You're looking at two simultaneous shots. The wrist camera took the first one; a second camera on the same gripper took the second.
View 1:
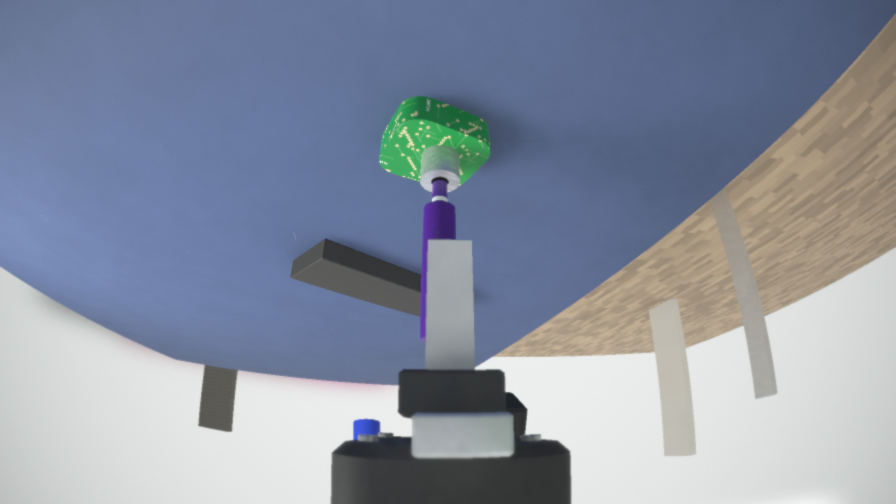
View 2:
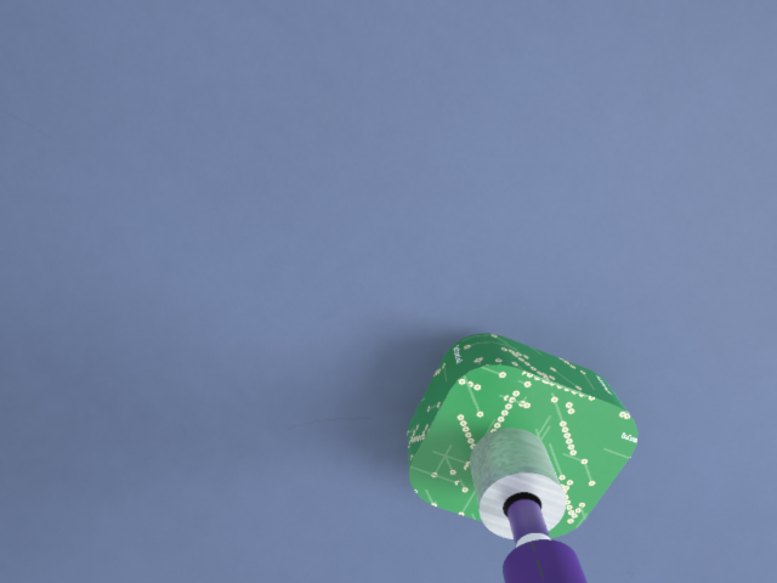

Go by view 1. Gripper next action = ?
It's lined up and straight, so push it straight in.
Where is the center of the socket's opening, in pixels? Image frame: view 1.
(439, 182)
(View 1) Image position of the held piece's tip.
(439, 184)
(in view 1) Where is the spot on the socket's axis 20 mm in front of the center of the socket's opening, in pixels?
(439, 231)
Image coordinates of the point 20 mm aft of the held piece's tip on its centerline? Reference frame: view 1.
(439, 234)
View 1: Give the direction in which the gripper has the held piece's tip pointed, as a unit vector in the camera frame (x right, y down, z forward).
[0.00, -0.90, 0.43]
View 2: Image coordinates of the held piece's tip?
(523, 511)
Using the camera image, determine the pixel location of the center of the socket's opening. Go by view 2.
(522, 507)
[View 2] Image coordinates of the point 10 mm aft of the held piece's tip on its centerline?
(539, 565)
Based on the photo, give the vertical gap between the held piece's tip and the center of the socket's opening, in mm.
1.0 mm
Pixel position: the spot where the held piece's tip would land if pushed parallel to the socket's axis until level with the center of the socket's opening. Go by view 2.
(522, 507)
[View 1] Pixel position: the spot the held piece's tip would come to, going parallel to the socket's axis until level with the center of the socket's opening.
(439, 182)
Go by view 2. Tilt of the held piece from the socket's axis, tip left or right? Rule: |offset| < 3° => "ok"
ok
